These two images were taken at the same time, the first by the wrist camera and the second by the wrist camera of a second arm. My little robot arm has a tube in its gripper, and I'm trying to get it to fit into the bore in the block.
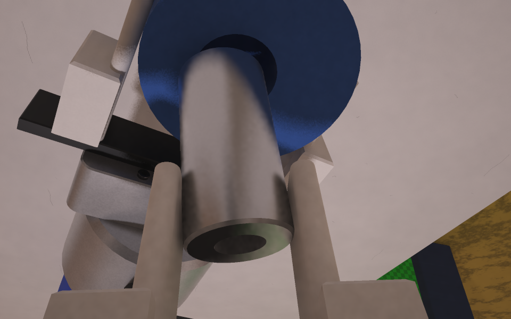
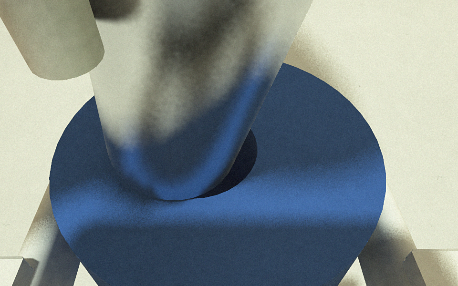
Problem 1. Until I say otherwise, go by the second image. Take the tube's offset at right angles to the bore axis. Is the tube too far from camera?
No
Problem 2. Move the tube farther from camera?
Yes
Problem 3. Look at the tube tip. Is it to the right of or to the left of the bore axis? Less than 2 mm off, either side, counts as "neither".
left
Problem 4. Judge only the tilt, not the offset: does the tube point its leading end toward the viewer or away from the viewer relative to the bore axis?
away
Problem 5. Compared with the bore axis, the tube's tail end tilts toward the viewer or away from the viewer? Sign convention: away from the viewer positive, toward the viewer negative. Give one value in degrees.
-15
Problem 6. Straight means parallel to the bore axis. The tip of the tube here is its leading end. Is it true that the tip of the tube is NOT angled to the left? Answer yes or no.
no
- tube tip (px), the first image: [221, 80]
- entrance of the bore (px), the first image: [235, 74]
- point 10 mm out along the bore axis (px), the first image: [237, 90]
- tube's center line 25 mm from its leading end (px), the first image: [229, 146]
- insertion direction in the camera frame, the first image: [-0.09, -0.65, 0.76]
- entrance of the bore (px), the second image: [196, 146]
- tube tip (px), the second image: [174, 139]
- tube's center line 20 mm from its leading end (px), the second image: [182, 76]
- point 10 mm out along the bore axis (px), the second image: [193, 113]
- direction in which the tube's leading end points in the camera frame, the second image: [-0.20, 0.48, 0.85]
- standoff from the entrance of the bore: 4.4 mm
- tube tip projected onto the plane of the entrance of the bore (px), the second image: [176, 153]
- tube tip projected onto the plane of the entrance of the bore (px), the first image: [221, 74]
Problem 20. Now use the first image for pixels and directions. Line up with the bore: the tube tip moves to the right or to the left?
right
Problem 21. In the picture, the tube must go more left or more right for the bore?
More right
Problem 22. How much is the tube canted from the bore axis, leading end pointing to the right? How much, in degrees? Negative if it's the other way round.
-3
